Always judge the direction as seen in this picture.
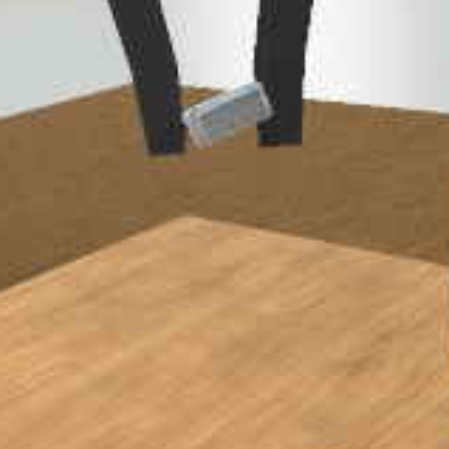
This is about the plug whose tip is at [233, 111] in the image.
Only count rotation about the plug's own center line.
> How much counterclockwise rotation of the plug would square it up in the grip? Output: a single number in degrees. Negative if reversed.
-20
